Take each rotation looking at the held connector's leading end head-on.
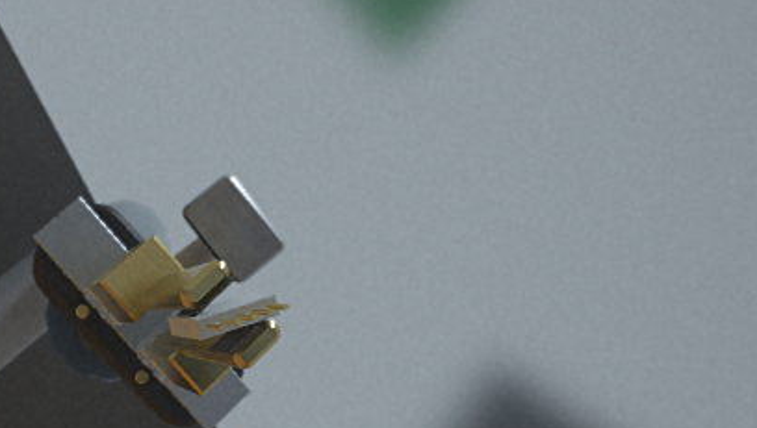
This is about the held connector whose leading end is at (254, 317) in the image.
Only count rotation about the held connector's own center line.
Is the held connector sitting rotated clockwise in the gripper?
Yes
